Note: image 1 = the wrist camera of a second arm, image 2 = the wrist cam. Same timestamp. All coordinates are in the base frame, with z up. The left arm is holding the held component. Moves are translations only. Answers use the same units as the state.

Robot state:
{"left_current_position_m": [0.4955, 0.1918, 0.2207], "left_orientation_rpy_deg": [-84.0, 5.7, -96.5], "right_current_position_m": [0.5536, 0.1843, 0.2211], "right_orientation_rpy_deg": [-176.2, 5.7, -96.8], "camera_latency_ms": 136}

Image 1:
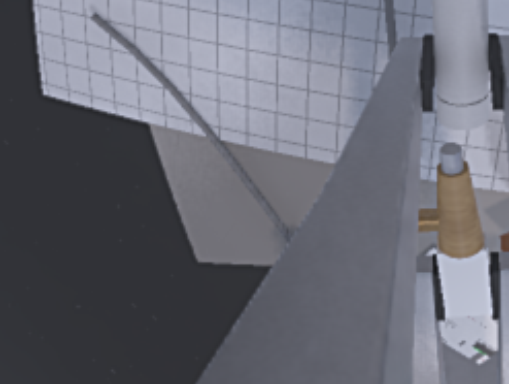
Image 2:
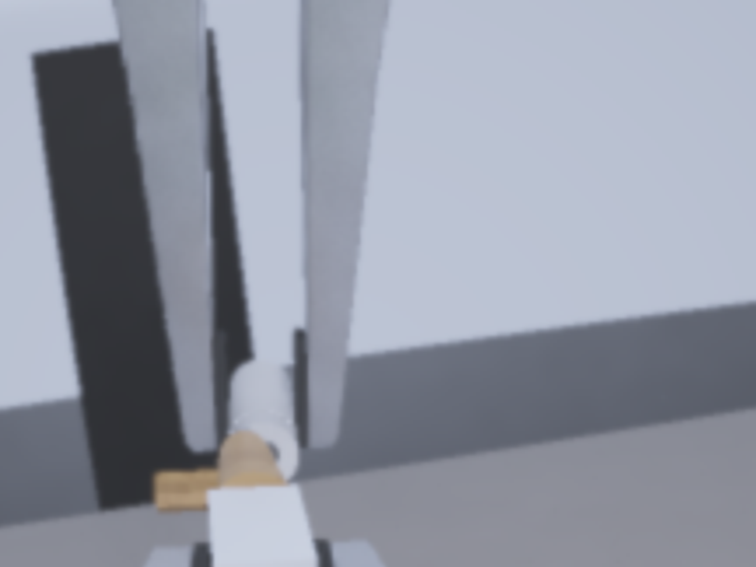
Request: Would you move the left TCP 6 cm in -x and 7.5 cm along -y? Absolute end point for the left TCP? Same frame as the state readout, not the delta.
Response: [0.4355, 0.1168, 0.2207]
